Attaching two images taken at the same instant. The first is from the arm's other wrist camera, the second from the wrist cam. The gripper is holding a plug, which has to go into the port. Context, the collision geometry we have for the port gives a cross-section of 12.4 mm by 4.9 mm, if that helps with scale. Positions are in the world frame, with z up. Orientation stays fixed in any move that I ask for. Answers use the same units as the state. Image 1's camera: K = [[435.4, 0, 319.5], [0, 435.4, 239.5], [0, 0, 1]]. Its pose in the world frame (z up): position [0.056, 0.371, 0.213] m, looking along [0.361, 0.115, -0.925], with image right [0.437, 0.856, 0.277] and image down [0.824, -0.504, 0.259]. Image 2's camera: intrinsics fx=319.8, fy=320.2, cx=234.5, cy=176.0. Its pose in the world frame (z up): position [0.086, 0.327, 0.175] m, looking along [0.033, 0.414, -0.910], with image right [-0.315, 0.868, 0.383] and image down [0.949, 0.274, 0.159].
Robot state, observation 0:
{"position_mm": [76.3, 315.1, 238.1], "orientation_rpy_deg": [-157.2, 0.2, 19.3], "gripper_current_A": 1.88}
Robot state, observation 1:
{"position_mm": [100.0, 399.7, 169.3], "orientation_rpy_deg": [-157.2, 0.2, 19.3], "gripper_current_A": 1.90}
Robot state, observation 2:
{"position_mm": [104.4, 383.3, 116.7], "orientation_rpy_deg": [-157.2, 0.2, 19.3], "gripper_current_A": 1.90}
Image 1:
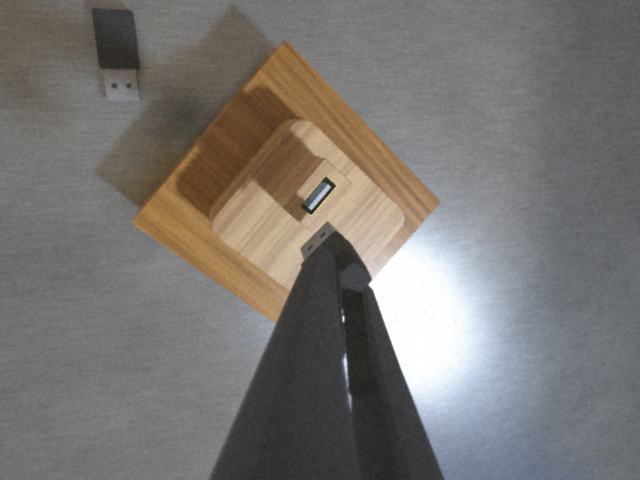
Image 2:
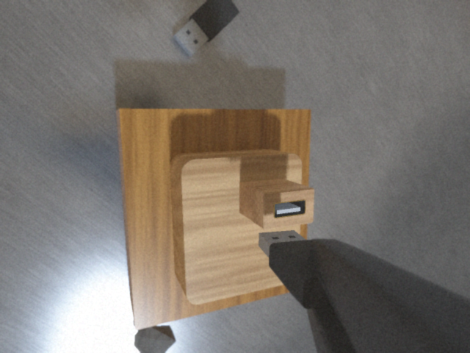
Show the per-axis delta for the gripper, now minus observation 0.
[28.1, 68.2, -121.4]

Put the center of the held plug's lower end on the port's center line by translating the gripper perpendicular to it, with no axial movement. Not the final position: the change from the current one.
[-9.3, 7.5, 0.0]
